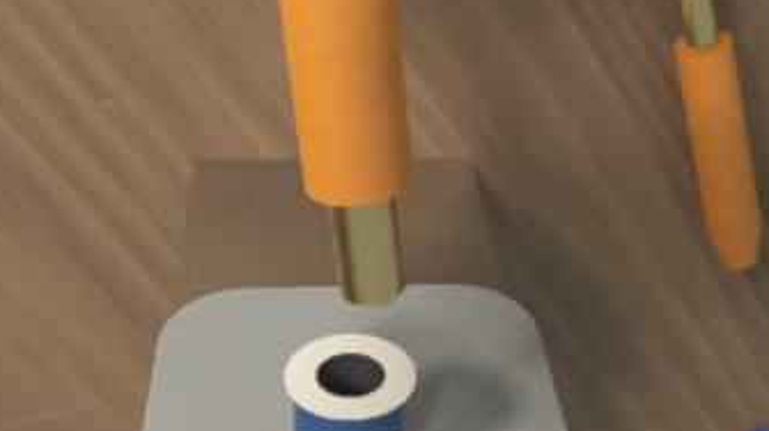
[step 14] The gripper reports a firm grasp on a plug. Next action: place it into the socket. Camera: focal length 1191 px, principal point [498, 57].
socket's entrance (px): [350, 375]
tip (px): [374, 296]
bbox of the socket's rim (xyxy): [315, 352, 385, 398]
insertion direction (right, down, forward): [-0.08, 0.91, 0.40]
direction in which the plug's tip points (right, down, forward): [0.07, 0.93, 0.36]
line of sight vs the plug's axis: 58.4 degrees
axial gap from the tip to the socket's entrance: 8.2 mm
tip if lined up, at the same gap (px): [353, 297]
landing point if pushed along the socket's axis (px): [370, 373]

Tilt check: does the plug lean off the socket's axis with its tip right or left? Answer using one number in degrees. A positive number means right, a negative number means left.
8.4

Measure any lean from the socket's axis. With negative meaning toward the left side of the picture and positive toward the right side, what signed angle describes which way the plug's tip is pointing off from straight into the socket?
+8.4°

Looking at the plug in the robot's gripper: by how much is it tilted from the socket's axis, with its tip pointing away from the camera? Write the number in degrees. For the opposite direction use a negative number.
-3.7

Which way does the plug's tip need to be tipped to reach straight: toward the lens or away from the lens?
Away from the lens, by 3.7°.

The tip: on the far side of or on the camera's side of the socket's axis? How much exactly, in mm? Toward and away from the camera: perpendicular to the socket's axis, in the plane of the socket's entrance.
far side, 0.3 mm
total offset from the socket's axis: 1.7 mm
